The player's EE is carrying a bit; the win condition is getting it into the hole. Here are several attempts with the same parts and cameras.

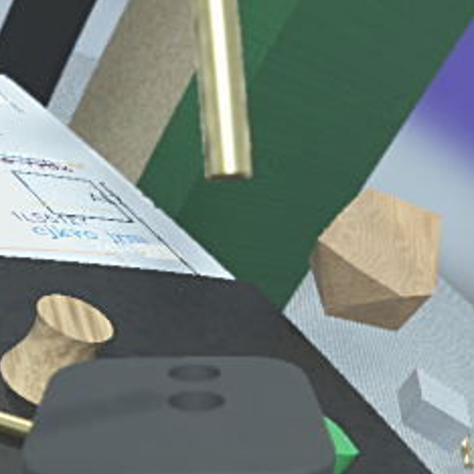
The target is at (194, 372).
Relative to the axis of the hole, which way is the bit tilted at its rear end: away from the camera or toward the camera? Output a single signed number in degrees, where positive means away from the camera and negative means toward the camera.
14

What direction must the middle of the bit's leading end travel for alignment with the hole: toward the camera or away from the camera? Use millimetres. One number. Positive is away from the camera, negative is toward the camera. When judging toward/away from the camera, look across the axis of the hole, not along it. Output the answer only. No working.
-3.8

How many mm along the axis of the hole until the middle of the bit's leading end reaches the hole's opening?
28.2 mm

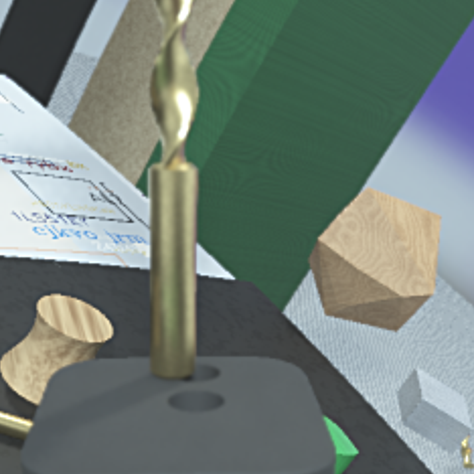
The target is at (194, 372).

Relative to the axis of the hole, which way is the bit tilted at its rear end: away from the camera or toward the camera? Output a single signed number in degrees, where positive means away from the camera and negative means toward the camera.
3

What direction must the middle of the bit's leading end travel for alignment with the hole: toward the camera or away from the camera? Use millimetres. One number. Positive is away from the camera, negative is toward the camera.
1.5

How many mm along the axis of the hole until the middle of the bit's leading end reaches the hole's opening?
0.3 mm

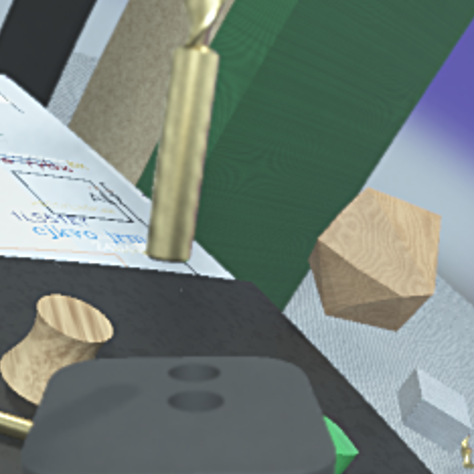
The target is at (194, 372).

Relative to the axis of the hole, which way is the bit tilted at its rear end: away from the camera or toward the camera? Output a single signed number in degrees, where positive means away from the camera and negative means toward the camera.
5

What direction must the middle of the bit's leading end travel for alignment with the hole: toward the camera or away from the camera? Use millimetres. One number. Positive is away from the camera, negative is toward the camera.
-1.0

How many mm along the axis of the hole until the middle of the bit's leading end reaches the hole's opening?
16.9 mm
